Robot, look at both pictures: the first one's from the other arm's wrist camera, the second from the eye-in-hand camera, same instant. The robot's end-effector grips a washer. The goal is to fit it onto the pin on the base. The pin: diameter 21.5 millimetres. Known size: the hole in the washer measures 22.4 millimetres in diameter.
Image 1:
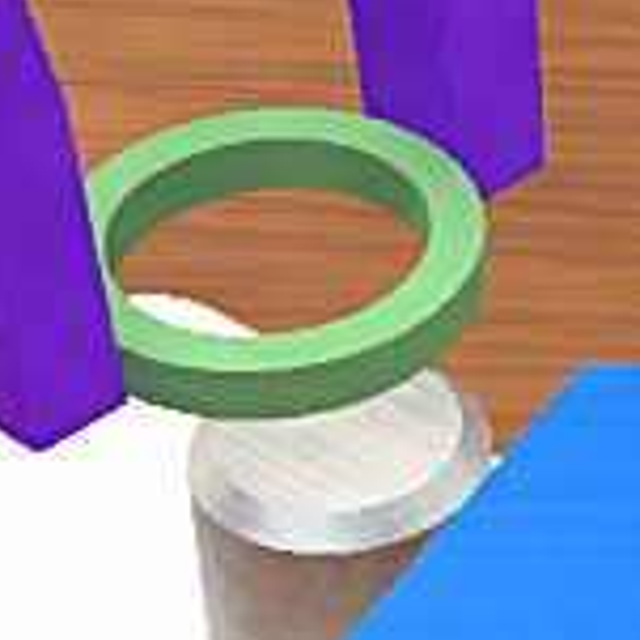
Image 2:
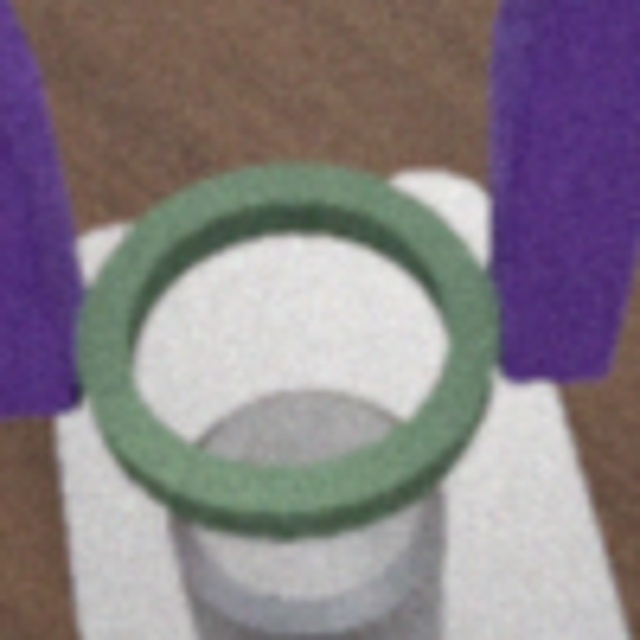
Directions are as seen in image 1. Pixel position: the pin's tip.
(337, 428)
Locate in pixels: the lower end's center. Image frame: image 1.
(273, 284)
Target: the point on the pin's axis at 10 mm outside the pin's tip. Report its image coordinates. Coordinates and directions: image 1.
(326, 317)
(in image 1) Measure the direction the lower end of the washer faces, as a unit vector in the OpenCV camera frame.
[-0.04, 0.80, 0.60]
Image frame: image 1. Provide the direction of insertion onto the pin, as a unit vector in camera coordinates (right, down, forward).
[-0.04, 0.80, 0.60]
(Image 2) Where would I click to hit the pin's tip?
(305, 493)
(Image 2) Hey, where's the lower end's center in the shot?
(290, 361)
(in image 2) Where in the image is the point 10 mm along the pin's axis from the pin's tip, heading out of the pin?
(297, 425)
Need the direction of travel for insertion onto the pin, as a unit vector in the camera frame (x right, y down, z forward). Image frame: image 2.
[0.08, 0.62, 0.78]
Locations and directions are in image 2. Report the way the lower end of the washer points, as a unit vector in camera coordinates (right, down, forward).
[0.08, 0.62, 0.78]
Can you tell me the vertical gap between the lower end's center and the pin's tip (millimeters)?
10.0
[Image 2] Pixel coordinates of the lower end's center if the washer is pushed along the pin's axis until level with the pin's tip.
(298, 433)
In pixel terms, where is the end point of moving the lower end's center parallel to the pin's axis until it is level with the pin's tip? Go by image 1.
(285, 395)
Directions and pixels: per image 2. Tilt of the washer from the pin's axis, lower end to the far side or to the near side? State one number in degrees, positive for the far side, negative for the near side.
0
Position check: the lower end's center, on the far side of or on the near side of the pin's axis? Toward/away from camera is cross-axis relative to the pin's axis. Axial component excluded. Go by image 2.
Far side
